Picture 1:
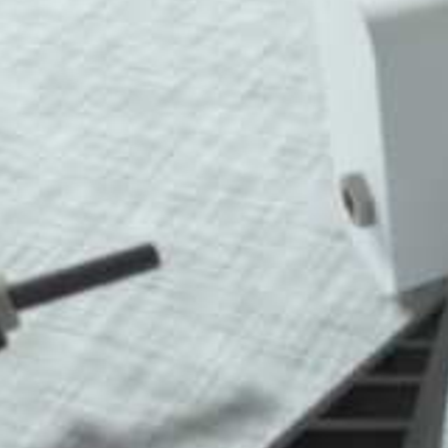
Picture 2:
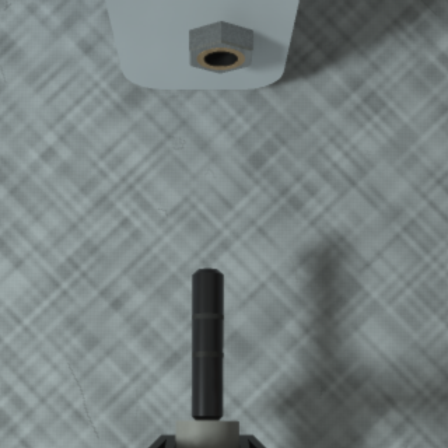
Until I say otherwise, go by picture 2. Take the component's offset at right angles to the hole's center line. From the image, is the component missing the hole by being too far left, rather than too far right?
Yes
